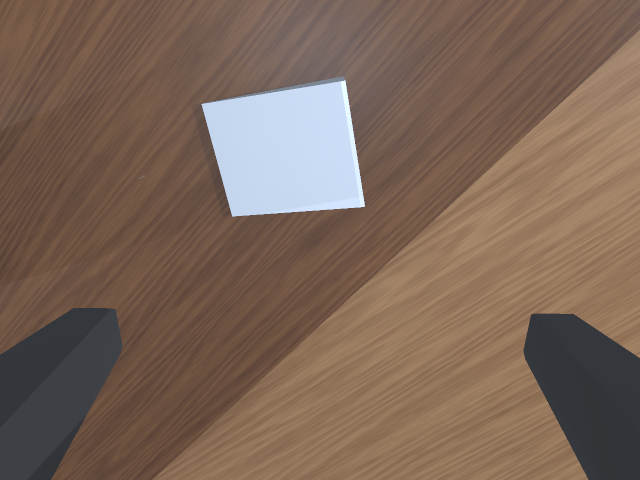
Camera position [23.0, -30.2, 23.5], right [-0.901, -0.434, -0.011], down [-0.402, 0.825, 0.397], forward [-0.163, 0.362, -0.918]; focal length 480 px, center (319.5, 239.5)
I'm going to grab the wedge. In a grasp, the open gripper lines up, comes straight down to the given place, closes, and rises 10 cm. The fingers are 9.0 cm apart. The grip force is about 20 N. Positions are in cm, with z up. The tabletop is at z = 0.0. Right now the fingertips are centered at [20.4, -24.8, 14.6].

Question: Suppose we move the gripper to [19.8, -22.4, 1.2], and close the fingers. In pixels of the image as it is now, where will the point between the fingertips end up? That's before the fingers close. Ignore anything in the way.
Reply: [313, 217]

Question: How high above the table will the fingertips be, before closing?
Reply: 1.2 cm

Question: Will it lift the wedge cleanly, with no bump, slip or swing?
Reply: No.

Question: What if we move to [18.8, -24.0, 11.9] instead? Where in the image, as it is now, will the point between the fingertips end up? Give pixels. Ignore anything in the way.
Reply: [362, 316]

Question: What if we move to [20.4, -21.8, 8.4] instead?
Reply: [287, 294]
